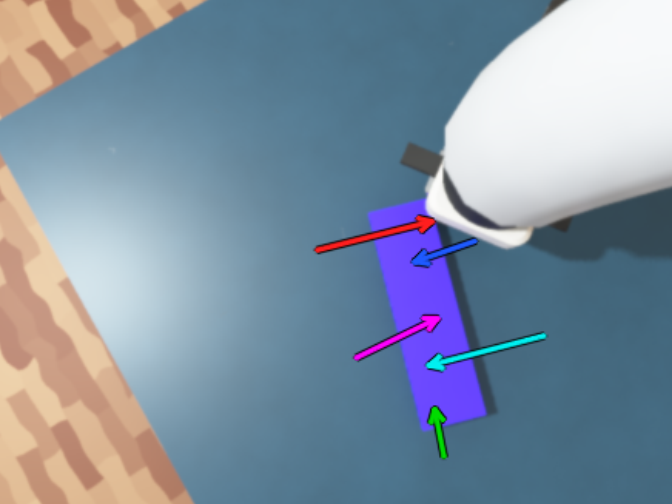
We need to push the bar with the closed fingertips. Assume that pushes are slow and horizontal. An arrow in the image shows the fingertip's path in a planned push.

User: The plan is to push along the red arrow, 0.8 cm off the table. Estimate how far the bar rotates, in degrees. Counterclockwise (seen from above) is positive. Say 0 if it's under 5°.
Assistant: -35
